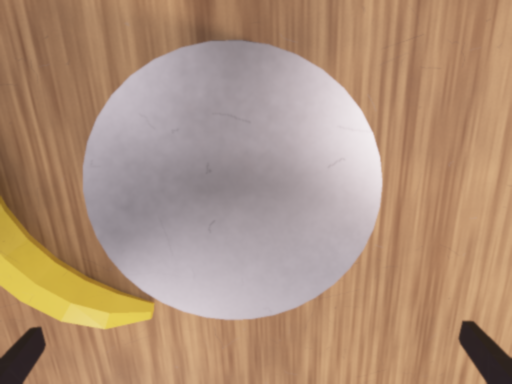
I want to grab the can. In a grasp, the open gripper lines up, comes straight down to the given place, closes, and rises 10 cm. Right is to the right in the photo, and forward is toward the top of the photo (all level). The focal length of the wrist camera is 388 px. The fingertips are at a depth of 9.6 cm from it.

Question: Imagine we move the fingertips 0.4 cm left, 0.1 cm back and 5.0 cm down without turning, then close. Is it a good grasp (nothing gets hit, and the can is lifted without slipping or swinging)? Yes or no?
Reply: No

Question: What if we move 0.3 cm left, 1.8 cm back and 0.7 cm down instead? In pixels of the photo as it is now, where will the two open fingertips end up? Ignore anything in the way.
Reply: (56, 370) and (423, 364)

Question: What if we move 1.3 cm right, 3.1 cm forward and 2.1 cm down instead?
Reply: (108, 188) and (491, 184)

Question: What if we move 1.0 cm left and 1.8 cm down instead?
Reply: (39, 292) and (395, 287)

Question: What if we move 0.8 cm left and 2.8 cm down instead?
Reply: (61, 272) and (389, 268)

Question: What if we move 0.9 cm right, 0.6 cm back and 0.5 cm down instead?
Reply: (91, 342) and (480, 336)

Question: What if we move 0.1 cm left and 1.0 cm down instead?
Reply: (59, 310) and (439, 304)
